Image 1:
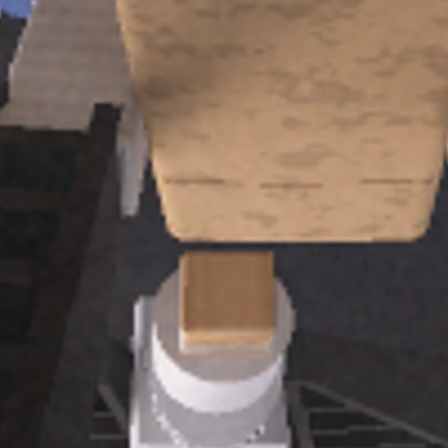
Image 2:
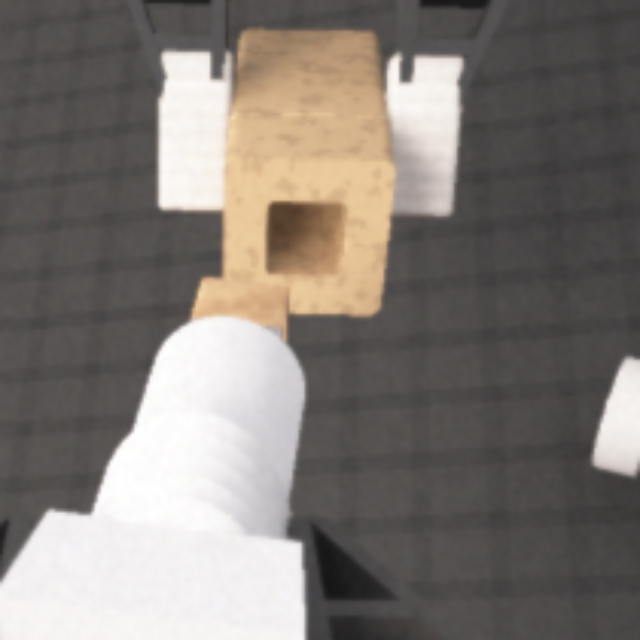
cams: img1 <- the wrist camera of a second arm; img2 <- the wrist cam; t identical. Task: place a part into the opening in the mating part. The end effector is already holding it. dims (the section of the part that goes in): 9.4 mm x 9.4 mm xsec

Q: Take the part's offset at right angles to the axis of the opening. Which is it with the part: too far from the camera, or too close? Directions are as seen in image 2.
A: Too close to the camera, 6.2 mm.

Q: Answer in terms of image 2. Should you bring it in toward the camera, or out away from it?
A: Out away from it

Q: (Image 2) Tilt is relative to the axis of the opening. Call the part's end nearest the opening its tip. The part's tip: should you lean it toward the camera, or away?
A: away

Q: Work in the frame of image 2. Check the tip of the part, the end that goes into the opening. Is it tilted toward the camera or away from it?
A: Toward the camera

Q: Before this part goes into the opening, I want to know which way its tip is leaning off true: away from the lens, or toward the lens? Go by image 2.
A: Toward the lens

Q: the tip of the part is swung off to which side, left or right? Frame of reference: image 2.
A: right

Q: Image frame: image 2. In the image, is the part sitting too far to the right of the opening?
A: No
